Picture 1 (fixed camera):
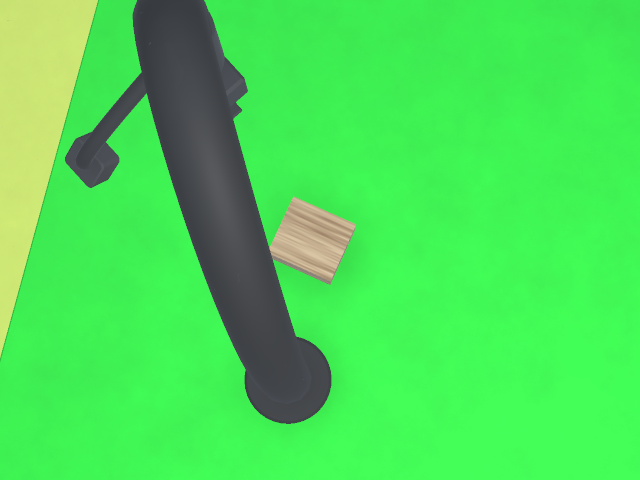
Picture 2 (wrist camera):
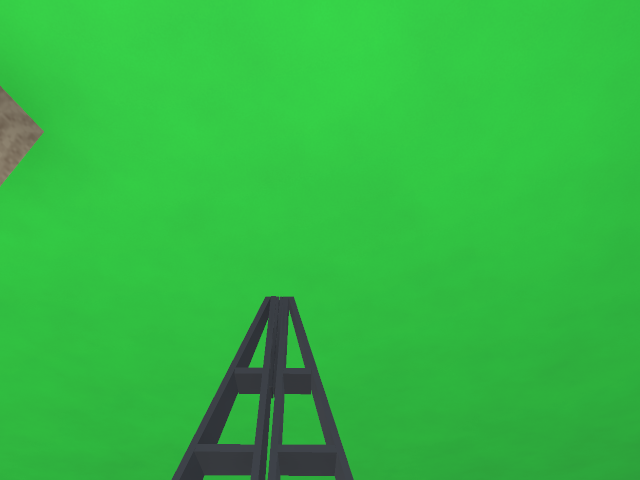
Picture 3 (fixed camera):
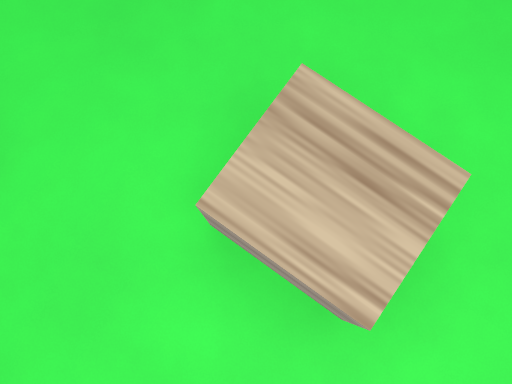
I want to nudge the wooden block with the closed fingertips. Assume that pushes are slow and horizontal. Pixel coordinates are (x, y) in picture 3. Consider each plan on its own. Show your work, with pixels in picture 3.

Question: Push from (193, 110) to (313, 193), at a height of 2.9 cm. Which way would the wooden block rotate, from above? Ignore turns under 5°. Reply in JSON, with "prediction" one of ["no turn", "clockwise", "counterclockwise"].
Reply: Center of mass: (323, 203)
The line of the push goes through the center of mass.
That leaves almost no lever to turn it.
Answer: {"prediction": "no turn"}

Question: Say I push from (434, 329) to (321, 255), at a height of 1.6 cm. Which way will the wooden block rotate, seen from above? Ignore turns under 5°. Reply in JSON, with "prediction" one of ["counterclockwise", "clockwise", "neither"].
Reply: Center of mass: (323, 203)
Looking along the push, its line passes 1.6 cm left of the center of mass.
Pushing on the left turns it clockwise.
Answer: {"prediction": "clockwise"}

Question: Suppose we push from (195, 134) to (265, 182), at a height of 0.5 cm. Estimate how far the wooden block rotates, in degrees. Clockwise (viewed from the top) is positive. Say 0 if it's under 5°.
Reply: Center of mass: (323, 203)
Looking along the push, its line passes 0.3 cm right of the center of mass.
That leaves almost no lever to turn it.
Answer: 0

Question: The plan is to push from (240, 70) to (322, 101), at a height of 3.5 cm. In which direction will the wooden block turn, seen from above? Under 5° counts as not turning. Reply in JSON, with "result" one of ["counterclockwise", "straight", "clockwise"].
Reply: Center of mass: (323, 203)
Looking along the push, its line passes 3.6 cm left of the center of mass.
Pushing on the left turns it clockwise.
Answer: {"result": "clockwise"}

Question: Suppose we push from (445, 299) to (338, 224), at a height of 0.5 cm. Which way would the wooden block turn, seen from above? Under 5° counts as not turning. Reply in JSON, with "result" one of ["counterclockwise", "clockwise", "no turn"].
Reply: Center of mass: (323, 203)
Looking along the push, its line passes 0.1 cm right of the center of mass.
That leaves almost no lever to turn it.
Answer: {"result": "no turn"}
